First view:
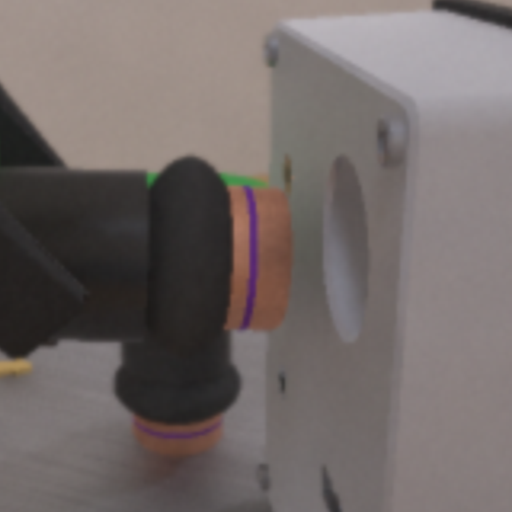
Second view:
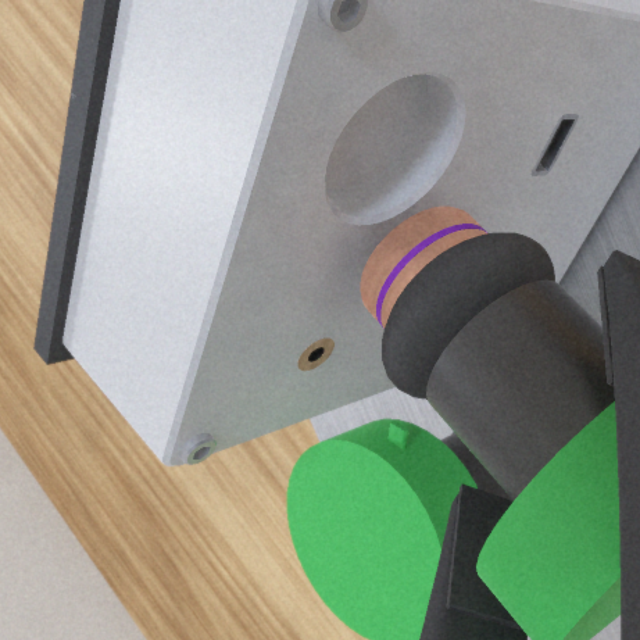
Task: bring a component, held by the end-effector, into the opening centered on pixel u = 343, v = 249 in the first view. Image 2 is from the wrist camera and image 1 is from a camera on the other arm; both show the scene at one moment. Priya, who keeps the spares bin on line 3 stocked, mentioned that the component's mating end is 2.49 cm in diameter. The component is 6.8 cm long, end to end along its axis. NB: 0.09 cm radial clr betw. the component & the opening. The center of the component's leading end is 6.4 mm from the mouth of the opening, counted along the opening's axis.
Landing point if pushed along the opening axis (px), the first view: [316, 257]
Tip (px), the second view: [416, 259]
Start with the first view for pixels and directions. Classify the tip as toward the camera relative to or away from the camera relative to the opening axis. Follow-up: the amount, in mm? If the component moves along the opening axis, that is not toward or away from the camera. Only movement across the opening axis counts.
Away, 19.6 mm
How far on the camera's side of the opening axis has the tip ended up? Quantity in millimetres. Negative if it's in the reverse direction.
-19.6
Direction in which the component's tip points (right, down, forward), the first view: [1.00, 0.02, -0.04]
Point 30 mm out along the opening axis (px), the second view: [525, 270]
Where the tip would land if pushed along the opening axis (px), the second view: [393, 237]
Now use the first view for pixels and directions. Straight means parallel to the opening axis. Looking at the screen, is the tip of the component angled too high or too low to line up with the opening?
Too low
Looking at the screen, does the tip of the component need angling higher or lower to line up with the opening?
Higher
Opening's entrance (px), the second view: [398, 153]
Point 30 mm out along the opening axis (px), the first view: [146, 259]
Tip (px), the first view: [278, 259]
